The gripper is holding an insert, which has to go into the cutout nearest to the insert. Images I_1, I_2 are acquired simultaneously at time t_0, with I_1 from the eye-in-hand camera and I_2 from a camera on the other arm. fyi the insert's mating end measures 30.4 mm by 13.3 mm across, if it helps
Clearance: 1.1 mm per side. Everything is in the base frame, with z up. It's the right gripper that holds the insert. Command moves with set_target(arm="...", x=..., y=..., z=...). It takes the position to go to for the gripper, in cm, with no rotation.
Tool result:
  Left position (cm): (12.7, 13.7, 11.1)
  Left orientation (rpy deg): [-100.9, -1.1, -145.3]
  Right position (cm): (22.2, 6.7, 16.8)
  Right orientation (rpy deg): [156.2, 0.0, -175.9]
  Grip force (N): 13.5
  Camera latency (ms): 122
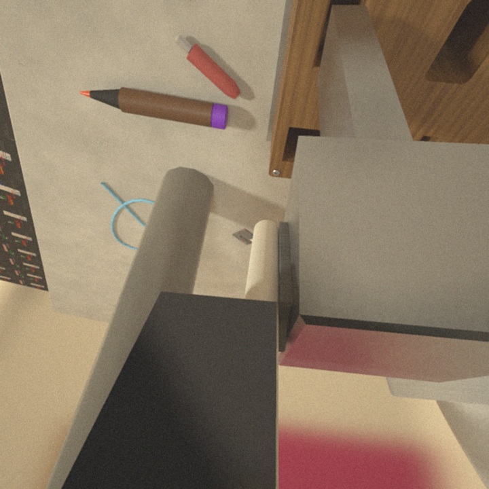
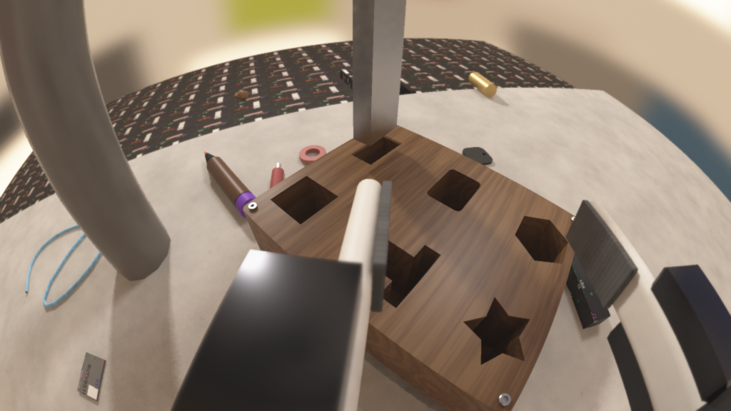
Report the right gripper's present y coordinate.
6.7
